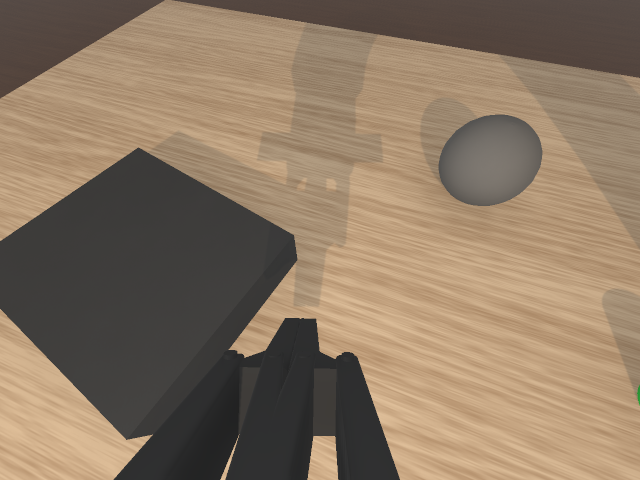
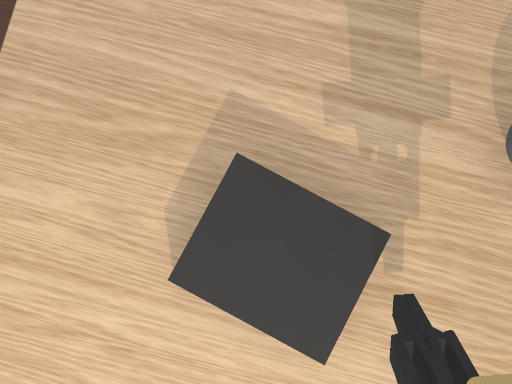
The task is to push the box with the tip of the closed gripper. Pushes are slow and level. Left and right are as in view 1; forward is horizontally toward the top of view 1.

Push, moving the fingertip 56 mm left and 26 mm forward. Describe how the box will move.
It slides along with almost no turn.

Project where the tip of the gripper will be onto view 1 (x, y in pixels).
(207, 292)

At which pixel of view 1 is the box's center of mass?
(149, 263)

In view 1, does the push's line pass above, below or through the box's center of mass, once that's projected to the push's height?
Through it
